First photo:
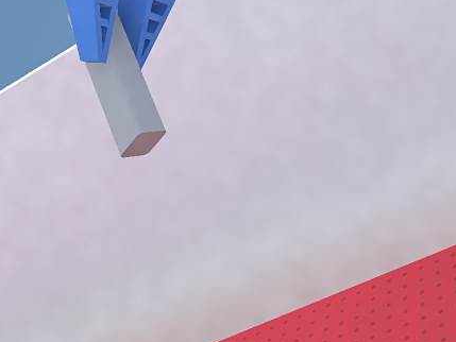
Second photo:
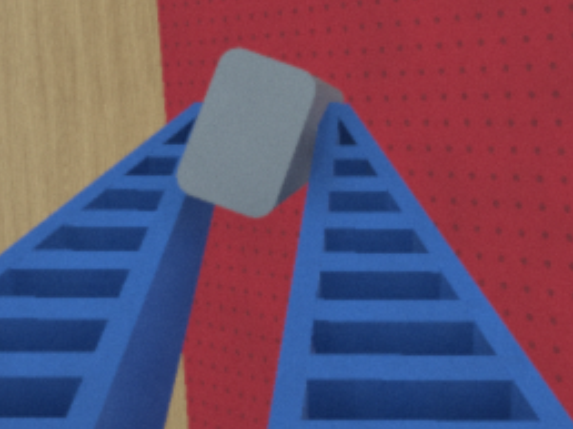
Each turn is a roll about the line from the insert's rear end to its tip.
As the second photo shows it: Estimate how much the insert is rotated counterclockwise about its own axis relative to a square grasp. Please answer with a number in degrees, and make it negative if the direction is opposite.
-19
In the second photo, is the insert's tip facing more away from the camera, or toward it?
away
